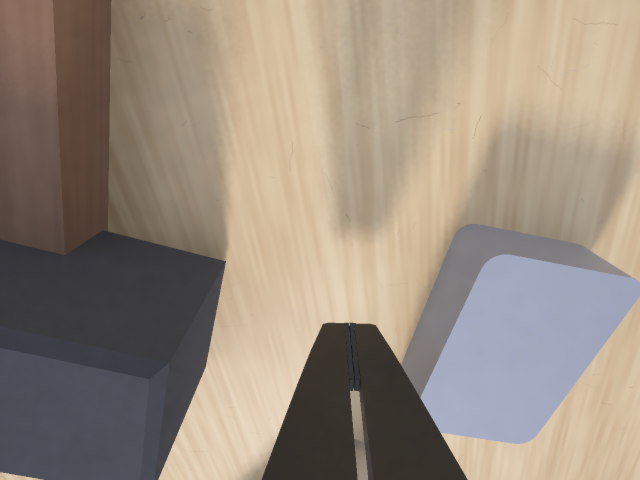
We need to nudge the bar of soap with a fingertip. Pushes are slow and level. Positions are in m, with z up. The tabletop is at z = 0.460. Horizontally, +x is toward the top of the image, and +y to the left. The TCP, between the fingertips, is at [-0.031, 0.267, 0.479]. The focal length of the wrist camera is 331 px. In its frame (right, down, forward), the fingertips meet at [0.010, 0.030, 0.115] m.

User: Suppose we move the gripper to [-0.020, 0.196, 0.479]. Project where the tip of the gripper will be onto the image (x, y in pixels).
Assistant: [567, 303]

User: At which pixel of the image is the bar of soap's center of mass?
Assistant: [496, 340]

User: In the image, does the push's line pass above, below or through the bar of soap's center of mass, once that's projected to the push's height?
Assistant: Above it

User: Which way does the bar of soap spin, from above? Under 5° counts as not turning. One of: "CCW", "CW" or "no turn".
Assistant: CW
